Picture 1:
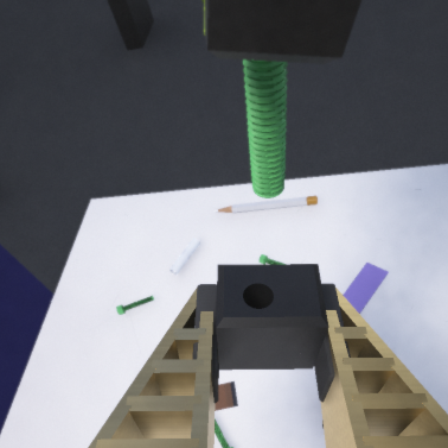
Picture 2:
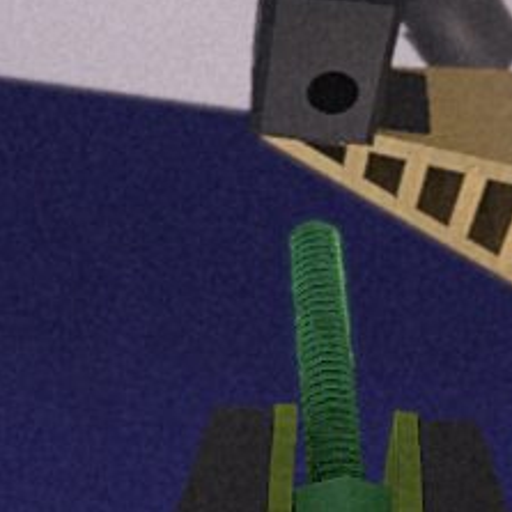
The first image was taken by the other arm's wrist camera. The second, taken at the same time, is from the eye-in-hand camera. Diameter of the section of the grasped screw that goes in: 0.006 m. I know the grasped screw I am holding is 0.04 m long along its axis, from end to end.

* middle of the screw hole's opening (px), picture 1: (258, 295)
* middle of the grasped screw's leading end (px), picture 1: (268, 187)
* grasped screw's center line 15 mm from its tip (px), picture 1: (266, 113)
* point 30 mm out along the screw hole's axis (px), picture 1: (266, 200)
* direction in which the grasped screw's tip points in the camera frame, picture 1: [0.09, 0.53, 0.84]
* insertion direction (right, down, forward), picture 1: [0.00, 0.59, 0.81]
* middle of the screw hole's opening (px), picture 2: (332, 93)
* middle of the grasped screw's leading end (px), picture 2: (313, 236)
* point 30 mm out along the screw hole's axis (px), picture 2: (340, 241)
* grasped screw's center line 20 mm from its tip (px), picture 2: (326, 378)
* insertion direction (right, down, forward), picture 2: [0.01, -0.73, 0.68]
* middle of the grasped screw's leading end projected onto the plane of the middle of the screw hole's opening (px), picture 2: (310, 87)
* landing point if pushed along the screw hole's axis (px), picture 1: (260, 284)
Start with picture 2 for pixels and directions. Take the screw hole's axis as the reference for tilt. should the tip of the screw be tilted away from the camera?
yes
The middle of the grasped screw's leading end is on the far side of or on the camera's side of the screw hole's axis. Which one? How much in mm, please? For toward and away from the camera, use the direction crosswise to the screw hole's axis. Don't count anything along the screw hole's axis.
1.2 mm to the camera's side
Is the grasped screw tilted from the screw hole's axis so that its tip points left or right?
left
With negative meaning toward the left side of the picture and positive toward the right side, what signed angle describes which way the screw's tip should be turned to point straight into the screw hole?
+3°
